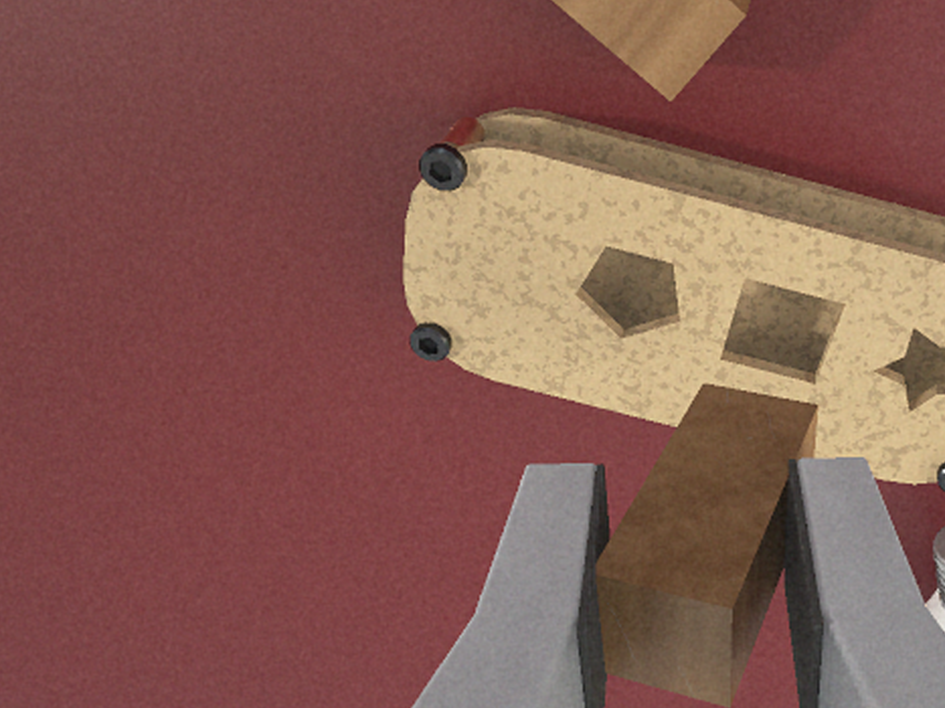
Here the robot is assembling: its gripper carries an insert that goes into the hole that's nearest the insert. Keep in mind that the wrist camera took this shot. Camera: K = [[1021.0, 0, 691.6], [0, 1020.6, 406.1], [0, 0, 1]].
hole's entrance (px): (781, 332)
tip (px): (758, 440)
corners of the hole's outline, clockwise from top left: (744, 277), (845, 304), (815, 383), (720, 359)
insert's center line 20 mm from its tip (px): (712, 537)
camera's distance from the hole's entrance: 16.4 cm
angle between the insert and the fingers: 20 degrees
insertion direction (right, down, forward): [0.13, -0.62, 0.78]
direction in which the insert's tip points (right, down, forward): [0.33, -0.56, 0.76]
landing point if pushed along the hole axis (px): (772, 321)
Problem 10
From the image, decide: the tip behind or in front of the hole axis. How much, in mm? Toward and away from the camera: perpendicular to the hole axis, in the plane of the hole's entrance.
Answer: 2.0 mm in front
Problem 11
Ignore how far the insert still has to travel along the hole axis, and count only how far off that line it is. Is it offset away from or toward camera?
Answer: Toward
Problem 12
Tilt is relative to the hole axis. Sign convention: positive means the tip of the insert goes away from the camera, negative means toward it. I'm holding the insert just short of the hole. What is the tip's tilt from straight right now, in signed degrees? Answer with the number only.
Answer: 2
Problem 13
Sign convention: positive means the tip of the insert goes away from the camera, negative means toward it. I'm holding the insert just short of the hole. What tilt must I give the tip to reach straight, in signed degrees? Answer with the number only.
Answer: -2
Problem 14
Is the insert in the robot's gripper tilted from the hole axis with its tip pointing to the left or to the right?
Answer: right
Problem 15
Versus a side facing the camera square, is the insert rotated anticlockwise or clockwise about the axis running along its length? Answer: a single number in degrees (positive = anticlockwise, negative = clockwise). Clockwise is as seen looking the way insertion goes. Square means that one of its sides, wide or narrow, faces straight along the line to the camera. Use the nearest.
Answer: 18
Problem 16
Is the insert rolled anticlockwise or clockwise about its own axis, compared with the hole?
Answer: anticlockwise
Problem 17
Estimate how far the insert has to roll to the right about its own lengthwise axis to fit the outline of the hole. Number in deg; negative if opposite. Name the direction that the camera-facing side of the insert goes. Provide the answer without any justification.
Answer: 14
